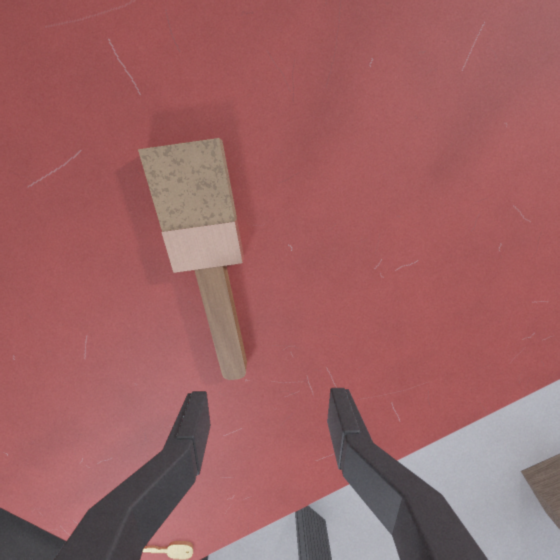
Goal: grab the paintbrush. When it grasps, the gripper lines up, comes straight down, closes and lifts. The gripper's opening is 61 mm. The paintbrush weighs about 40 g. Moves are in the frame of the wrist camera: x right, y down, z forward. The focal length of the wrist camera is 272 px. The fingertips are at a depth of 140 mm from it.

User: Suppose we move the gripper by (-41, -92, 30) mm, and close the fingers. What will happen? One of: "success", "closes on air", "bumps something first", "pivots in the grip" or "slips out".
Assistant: success
